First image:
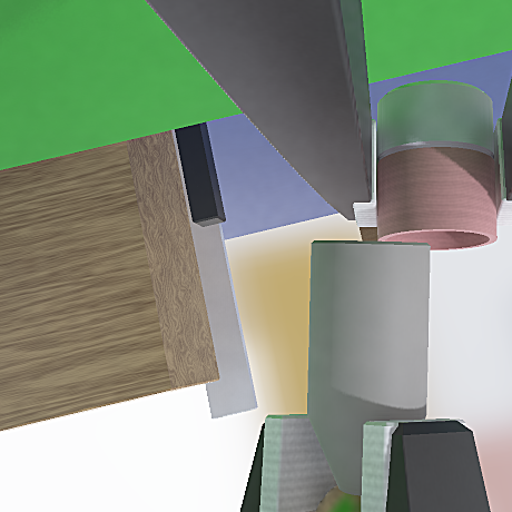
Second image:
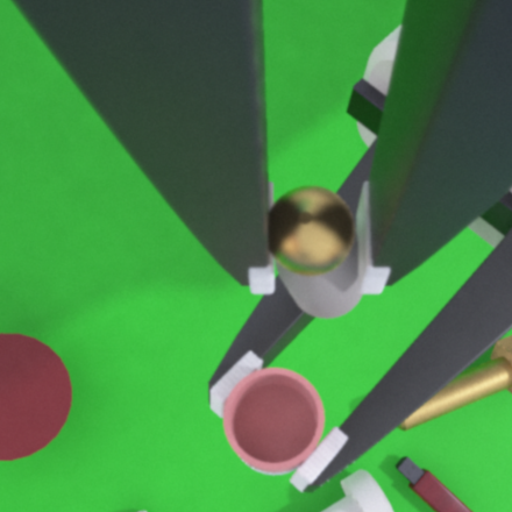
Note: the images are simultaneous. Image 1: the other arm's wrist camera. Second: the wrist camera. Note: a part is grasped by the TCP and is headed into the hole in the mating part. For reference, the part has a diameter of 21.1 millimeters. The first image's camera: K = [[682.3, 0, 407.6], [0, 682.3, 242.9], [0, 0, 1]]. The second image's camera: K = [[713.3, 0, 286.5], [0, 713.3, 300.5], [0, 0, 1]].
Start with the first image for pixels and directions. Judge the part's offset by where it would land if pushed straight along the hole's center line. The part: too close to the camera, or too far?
Too close
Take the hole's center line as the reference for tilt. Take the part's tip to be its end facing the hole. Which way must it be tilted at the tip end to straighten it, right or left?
left
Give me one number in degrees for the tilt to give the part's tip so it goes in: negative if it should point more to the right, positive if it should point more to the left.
+2°
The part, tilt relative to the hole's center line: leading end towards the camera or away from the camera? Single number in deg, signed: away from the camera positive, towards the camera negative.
-9
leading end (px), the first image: (371, 241)
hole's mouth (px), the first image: (437, 240)
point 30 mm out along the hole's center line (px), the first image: (439, 371)
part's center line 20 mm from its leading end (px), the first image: (368, 354)
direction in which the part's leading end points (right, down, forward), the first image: [0.02, -1.00, 0.01]
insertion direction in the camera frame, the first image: [-0.01, -0.98, 0.17]
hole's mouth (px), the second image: (273, 417)
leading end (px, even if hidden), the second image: (327, 281)
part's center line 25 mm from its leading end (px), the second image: (320, 260)
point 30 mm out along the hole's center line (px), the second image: (272, 402)
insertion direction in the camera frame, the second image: [-0.01, 0.28, 0.96]
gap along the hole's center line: 6.8 mm
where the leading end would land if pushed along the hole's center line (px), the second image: (326, 288)
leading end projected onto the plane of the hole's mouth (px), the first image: (371, 204)
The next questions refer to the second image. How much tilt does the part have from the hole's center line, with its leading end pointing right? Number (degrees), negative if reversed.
8
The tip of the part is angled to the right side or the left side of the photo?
It is angled to the right side.
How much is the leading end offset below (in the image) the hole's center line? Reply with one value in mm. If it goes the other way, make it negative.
-37.0
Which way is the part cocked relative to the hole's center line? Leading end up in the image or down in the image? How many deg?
6° up
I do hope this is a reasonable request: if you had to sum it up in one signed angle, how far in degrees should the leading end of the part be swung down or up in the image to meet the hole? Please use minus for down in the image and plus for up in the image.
-6°
